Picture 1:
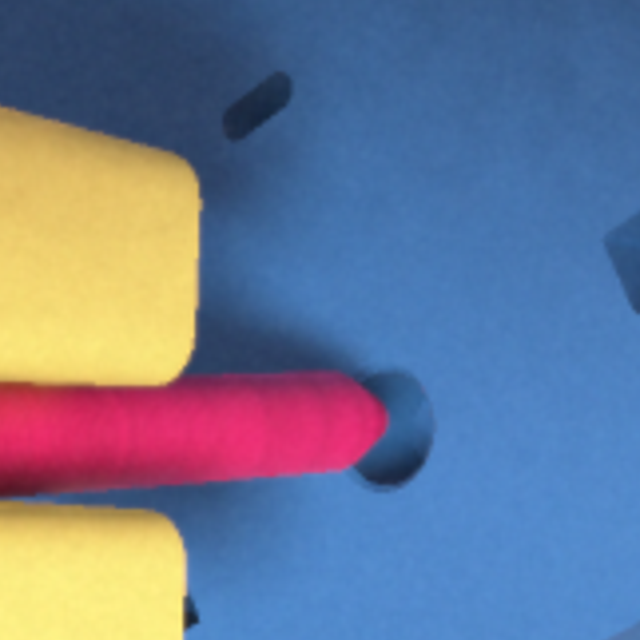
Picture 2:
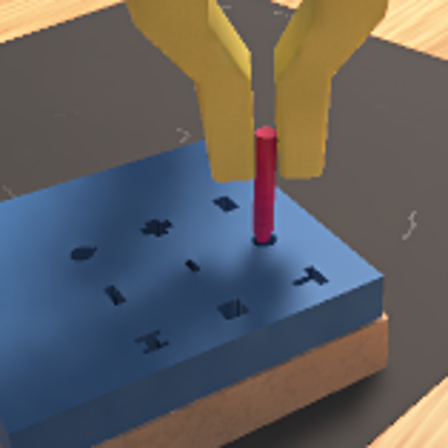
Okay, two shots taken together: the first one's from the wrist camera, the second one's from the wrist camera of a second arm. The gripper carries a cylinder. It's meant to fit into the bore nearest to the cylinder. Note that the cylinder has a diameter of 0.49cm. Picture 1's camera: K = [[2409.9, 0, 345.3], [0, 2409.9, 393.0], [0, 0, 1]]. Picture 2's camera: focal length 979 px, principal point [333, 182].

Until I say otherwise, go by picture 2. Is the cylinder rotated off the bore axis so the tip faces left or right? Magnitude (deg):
Left, 4°
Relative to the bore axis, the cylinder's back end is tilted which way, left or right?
Right
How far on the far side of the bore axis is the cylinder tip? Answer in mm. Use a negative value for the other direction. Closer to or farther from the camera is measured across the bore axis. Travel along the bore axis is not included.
-0.7
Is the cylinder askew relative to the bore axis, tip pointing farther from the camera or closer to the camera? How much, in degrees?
Farther, 1°
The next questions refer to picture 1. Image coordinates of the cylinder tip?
[369, 419]
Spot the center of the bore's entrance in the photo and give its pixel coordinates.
[382, 427]
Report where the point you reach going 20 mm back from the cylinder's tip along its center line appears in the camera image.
[80, 435]
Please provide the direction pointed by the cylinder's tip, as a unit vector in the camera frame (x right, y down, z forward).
[0.64, -0.03, 0.77]
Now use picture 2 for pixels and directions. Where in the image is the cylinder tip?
[262, 240]
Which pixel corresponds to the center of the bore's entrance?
[264, 239]
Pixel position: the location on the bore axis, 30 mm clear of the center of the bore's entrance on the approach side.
[258, 127]
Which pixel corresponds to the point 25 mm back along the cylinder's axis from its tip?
[266, 149]
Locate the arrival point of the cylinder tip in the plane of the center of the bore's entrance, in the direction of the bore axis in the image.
[262, 241]
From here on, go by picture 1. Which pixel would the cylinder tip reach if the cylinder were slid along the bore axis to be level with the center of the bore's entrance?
[372, 419]
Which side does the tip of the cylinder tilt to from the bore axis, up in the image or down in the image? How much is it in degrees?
Up, 4°
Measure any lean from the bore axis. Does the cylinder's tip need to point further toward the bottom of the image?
Yes
